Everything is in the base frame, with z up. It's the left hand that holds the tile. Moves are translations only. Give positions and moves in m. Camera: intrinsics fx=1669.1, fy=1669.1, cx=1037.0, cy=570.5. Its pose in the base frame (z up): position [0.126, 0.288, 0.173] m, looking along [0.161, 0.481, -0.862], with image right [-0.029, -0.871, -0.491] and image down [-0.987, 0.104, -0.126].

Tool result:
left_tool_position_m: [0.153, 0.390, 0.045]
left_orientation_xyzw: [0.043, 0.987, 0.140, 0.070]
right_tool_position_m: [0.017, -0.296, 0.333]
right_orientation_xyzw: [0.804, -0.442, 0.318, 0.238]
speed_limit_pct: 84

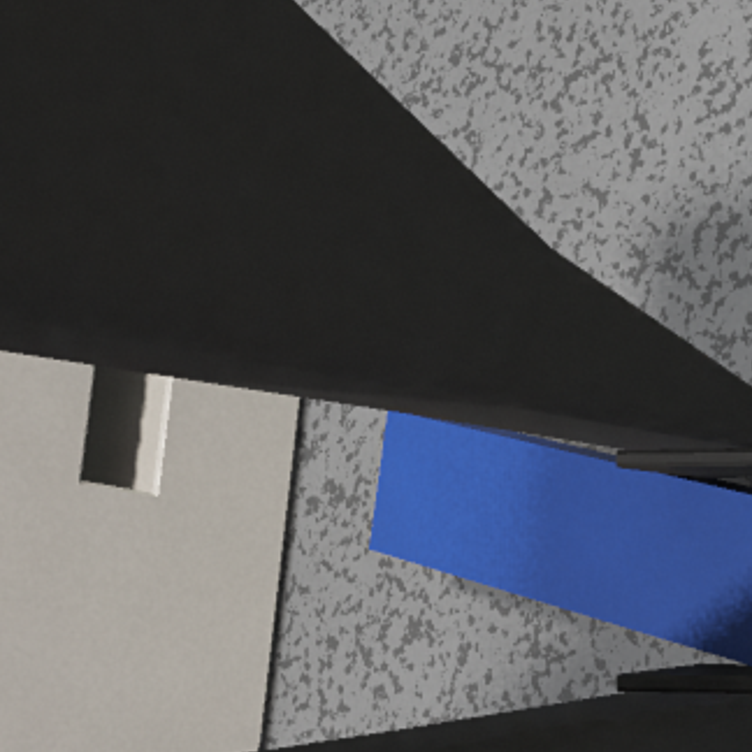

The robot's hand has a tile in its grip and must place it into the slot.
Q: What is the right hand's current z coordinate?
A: 0.333 m
